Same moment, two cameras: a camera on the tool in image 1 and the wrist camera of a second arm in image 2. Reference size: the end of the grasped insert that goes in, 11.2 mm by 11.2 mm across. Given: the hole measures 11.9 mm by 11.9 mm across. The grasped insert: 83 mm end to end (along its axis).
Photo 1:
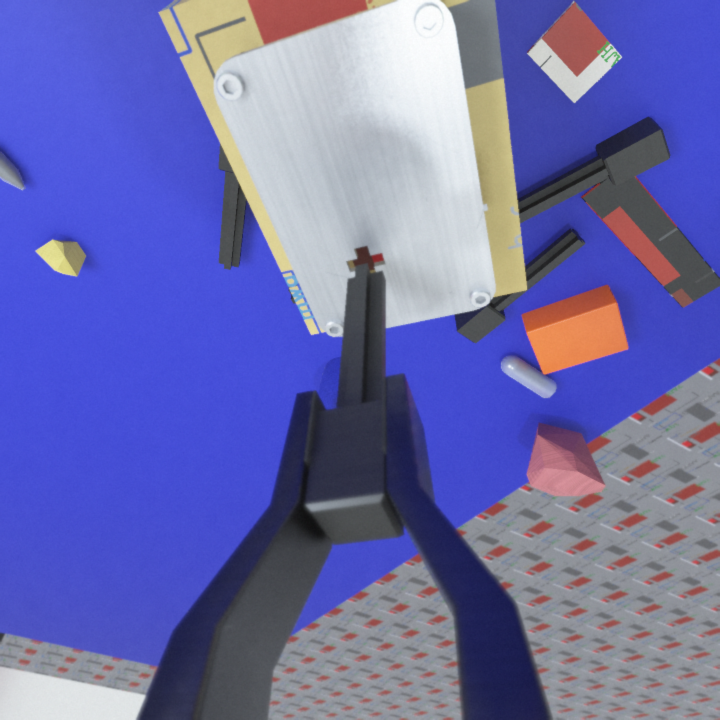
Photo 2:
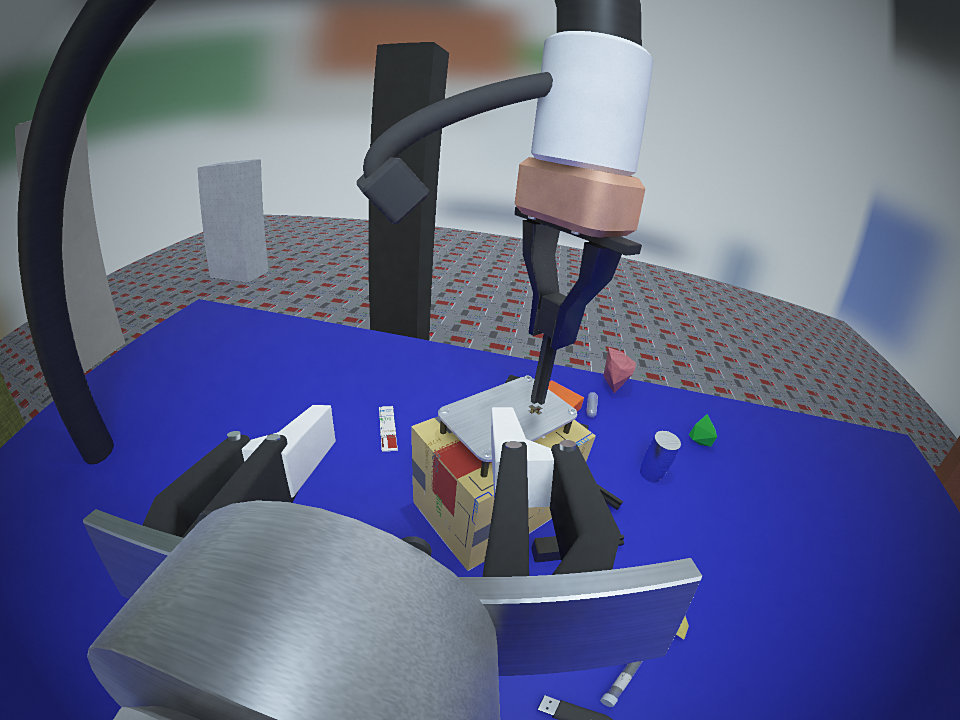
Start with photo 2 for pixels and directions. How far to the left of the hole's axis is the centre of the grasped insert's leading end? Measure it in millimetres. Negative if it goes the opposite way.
0
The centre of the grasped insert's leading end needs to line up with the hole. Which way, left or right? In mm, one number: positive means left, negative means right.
0
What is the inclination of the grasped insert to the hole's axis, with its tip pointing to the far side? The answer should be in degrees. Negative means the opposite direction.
0
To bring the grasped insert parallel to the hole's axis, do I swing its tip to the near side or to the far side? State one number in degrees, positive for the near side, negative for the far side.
0
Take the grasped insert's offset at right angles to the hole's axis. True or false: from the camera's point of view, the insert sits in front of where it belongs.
False
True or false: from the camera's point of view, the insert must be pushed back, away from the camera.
False
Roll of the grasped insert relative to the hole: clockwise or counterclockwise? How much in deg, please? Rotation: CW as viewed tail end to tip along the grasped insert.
1 degree counterclockwise
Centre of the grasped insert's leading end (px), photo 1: (366, 279)
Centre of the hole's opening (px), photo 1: (365, 262)
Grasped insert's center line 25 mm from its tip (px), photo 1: (364, 332)
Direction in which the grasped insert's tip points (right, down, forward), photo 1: [0.04, -0.69, 0.73]
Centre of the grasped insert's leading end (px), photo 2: (537, 400)
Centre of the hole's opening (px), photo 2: (535, 409)
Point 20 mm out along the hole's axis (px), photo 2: (540, 388)
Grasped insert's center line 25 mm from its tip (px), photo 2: (543, 372)
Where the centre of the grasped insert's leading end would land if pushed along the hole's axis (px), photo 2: (535, 409)
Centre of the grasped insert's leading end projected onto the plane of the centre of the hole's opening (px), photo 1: (367, 264)
